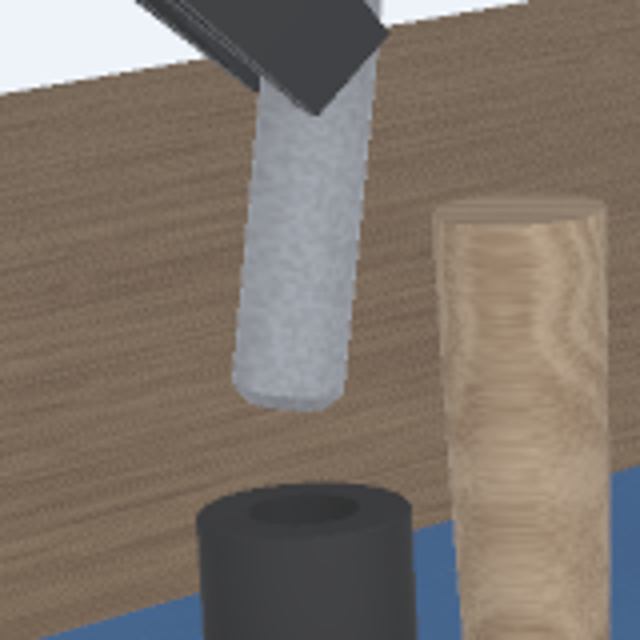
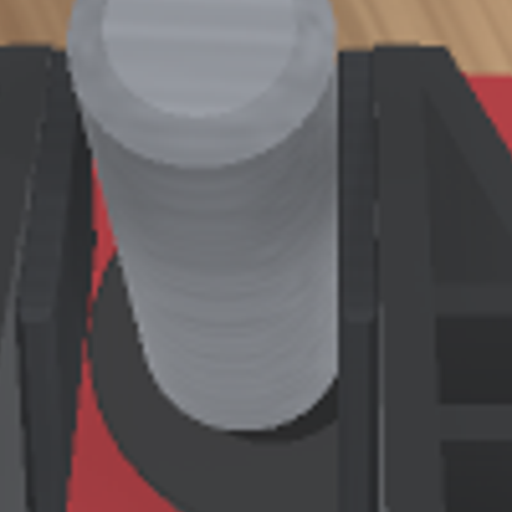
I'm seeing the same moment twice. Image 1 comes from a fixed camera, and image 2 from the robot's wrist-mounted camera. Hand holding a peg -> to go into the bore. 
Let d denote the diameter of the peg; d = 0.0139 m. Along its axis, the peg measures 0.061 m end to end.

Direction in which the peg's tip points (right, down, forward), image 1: [-0.10, 0.98, 0.17]
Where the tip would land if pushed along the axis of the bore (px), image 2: (251, 357)
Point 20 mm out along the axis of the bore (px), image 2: (264, 313)
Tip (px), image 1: (286, 403)

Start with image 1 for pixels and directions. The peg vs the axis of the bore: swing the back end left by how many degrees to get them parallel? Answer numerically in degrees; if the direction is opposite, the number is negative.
+9
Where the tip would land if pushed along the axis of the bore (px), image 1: (292, 507)
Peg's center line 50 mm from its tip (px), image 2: (209, 94)

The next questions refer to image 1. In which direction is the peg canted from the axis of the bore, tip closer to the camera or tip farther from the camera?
Closer

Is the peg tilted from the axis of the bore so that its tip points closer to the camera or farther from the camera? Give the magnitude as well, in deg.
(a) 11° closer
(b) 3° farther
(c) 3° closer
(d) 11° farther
c

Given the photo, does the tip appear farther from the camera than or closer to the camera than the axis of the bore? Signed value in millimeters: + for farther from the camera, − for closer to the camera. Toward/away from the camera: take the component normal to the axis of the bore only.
+1.0
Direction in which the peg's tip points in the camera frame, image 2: [0.05, 0.39, 0.92]
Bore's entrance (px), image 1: (303, 509)
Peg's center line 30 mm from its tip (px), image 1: (309, 162)
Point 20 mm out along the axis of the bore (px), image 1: (295, 352)
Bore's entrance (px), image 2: (271, 343)
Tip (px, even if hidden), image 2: (245, 338)

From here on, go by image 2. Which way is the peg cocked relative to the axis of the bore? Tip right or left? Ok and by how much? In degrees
0°
